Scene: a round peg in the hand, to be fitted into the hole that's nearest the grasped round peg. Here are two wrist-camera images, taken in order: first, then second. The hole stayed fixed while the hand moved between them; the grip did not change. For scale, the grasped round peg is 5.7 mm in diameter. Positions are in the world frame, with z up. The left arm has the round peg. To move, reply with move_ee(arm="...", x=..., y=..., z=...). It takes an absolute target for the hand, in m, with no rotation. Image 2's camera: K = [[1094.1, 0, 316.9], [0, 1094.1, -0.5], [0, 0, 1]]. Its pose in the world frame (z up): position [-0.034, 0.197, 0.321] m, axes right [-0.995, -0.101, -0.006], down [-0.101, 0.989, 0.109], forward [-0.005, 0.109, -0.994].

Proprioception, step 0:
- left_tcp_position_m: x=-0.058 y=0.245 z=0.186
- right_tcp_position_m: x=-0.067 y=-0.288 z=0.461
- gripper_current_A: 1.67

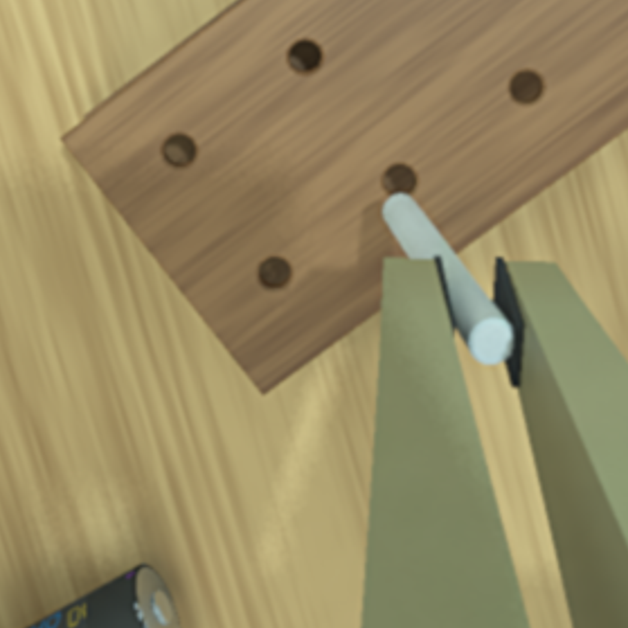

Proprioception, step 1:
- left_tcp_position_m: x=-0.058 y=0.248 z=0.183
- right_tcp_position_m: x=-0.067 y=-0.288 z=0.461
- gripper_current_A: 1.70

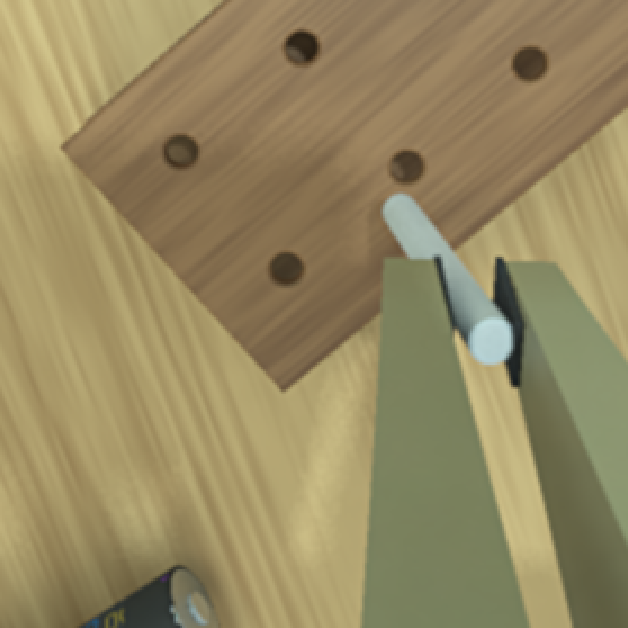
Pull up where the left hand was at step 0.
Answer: x=-0.058 y=0.245 z=0.186
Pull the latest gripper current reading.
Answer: 1.70 A
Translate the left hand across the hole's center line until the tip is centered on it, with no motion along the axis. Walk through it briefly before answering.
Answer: Now at x=-0.058 y=0.248 z=0.183
Move by x=-0.002 y=-0.004 z=0.000
x: -0.058 - 0.002 = -0.060
y: 0.248 - 0.004 = 0.244
z: 0.183 + 0.000 = 0.183
So: move_ee(arm="left", x=-0.060, y=0.244, z=0.183)
